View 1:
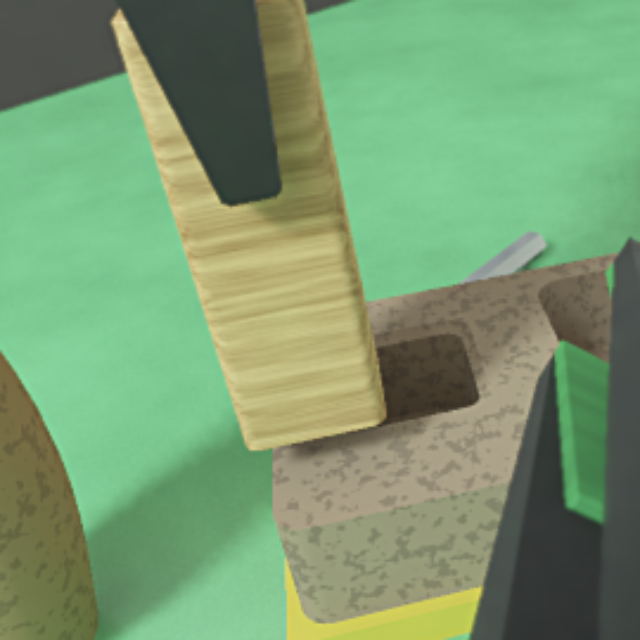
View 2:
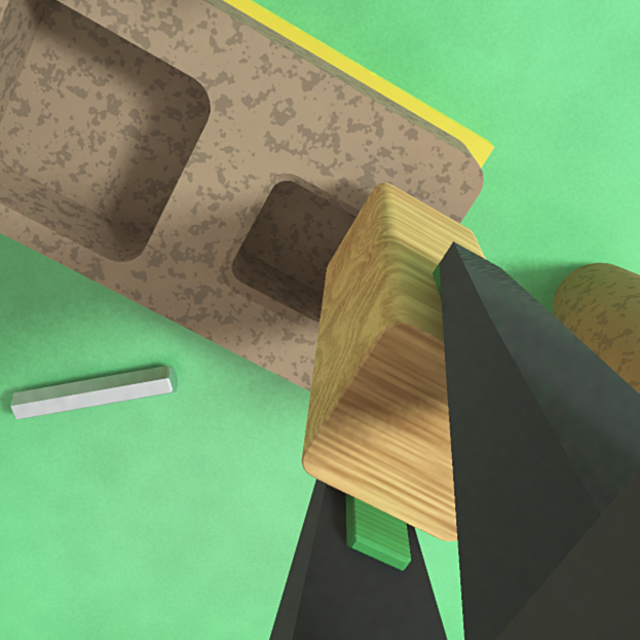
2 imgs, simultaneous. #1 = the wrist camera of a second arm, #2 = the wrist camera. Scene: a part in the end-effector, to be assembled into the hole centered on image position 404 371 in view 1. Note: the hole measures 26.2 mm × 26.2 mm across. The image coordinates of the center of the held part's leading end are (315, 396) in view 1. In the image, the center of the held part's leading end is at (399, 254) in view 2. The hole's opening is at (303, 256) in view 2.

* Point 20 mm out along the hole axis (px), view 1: (388, 285)
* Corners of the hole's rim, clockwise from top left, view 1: (334, 347), (458, 322), (481, 397), (342, 427)
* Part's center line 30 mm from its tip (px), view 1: (278, 251)
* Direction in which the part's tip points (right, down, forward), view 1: [0.09, 0.86, 0.51]
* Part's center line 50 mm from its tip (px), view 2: (415, 359)
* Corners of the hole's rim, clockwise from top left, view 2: (279, 176), (385, 235), (326, 331), (224, 277)
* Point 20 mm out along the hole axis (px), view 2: (296, 288)
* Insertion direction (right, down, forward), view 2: [0.03, -0.36, 0.93]
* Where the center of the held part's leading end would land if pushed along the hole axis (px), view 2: (398, 243)
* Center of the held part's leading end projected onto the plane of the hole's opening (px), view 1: (324, 430)
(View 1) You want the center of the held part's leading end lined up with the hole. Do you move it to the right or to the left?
Right
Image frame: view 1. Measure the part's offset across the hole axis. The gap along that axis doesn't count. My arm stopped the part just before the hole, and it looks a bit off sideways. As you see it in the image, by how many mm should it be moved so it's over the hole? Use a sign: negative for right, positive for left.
-17.1 mm
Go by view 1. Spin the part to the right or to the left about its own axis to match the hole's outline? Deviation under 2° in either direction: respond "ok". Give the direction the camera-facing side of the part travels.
ok
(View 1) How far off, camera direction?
12.1 mm too close to the camera.
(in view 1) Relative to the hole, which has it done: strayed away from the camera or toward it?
toward
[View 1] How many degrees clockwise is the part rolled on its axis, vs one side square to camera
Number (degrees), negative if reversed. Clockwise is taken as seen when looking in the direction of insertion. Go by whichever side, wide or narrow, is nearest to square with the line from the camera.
6
